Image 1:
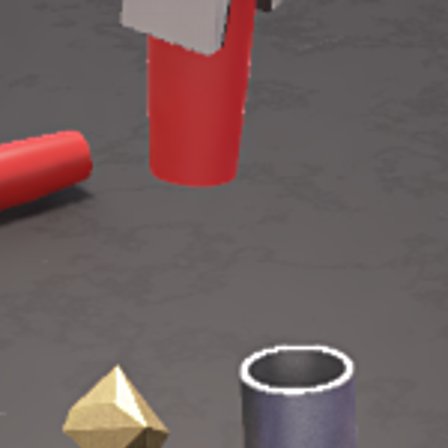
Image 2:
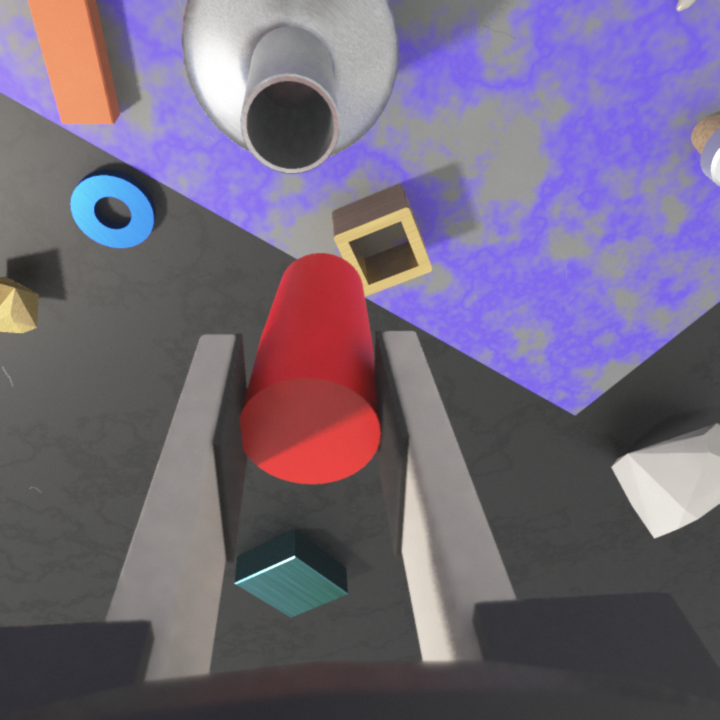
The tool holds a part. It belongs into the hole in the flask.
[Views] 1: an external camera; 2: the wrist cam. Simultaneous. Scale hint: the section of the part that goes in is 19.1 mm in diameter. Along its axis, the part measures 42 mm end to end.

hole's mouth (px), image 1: [297, 368]
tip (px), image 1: [193, 171]
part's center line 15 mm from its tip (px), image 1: [197, 94]
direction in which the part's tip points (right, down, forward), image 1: [-0.08, 0.87, 0.49]
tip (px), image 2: [321, 290]
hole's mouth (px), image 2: [290, 127]
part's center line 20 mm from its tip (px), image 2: [316, 348]
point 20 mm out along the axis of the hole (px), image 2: [289, 162]
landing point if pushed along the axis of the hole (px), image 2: [317, 197]
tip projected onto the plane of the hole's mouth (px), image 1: [204, 368]
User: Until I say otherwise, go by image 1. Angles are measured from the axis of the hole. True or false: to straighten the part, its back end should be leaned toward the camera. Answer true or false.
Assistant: true
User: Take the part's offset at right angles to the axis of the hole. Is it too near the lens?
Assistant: No
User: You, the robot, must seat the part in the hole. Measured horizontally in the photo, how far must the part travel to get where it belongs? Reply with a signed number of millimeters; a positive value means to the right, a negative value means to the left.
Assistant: +18.1 mm
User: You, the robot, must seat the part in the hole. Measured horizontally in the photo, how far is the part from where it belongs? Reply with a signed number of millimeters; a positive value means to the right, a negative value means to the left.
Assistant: -18.1 mm
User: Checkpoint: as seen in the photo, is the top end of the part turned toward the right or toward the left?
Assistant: right
